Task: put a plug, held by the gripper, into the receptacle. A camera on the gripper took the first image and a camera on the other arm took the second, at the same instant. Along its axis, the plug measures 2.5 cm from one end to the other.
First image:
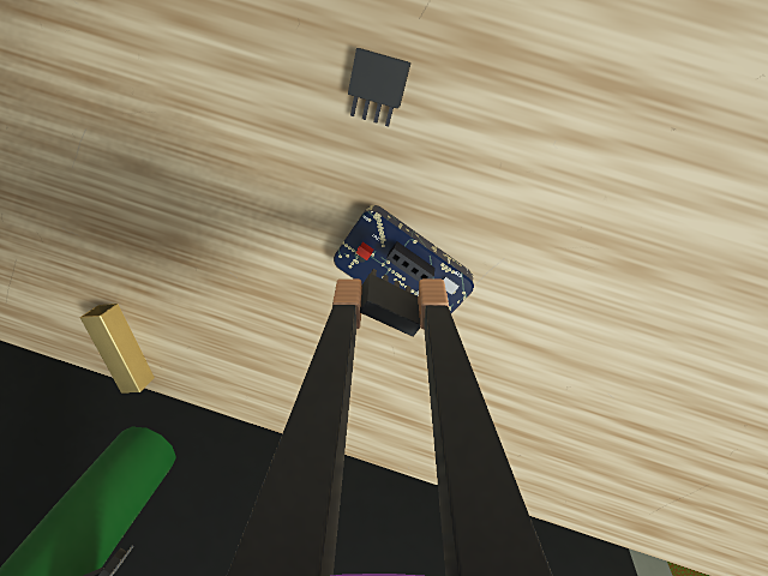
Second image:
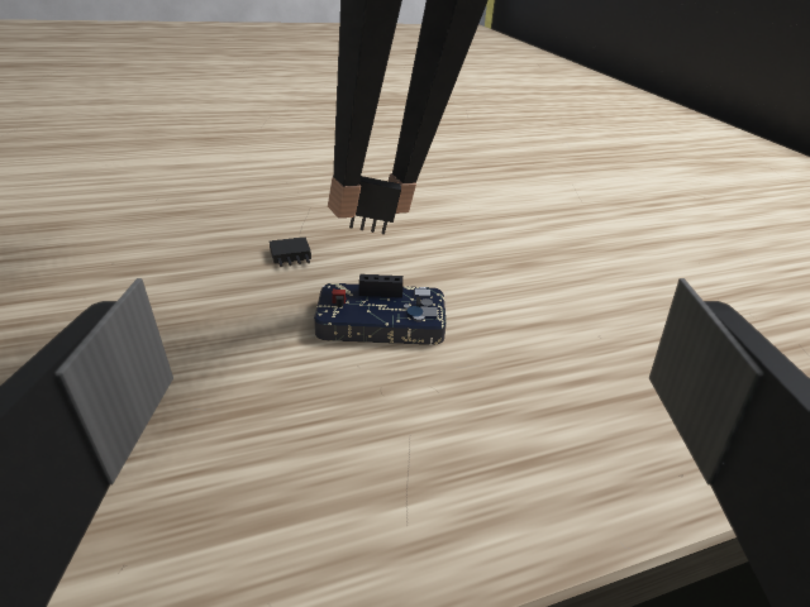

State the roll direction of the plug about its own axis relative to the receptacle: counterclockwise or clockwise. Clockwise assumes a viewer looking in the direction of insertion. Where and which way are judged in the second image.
counterclockwise
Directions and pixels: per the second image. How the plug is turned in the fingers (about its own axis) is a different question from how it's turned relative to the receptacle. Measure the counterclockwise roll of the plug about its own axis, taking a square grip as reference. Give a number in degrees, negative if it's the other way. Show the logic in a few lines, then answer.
Across its leading end, its midline runs from (349, 227) to (384, 233)
Square in the fingers, that would run from (351, 232) to (382, 229)
So it's rolled about 30° clockwise
Answer: -30
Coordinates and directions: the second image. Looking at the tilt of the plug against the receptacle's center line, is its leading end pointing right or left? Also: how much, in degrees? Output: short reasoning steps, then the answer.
Leading end at (367, 230)
20 mm back along its center line: (375, 192)
If it were straight, that would be at (367, 190)
The difference has a component of 8.2 px right
At about 2.24 px/mm, that's 8.2 / 2.24 = 3.7 mm
Its back end leans asin(3.7 / 20) = 11° that way, so its leading end points left
Answer: left, 11°
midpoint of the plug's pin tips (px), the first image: (391, 279)
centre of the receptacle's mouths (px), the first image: (410, 267)
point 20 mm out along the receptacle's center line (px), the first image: (404, 288)
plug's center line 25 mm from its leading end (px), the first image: (391, 319)
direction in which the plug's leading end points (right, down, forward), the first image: [0.03, -0.56, 0.83]
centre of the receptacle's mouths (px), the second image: (381, 278)
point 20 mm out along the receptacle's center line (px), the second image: (382, 242)
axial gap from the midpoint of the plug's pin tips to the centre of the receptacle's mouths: 24.5 mm
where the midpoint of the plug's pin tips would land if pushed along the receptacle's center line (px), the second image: (366, 274)
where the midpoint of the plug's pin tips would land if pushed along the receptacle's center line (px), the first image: (399, 254)
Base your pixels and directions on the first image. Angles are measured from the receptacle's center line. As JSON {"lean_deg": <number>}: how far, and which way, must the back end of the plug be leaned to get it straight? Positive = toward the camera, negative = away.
{"lean_deg": 4}
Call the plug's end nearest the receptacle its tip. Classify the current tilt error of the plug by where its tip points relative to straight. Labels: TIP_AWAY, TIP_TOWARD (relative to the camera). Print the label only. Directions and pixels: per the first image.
TIP_TOWARD
